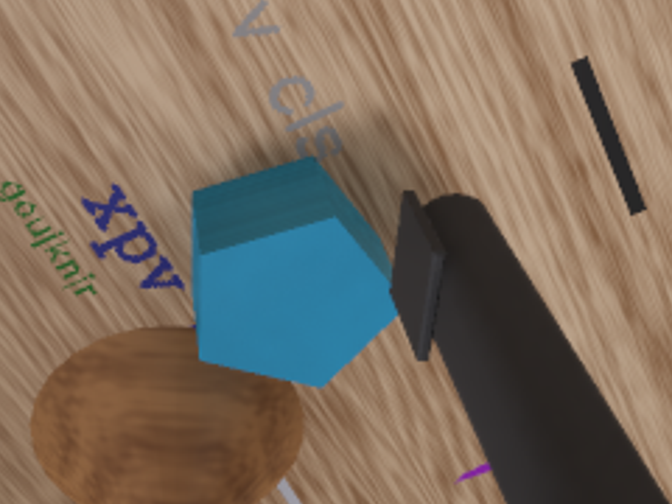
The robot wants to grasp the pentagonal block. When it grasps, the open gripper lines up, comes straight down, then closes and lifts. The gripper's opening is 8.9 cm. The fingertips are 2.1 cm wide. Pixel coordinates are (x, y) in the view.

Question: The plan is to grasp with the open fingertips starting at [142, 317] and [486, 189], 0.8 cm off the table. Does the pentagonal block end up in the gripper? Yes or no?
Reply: Yes
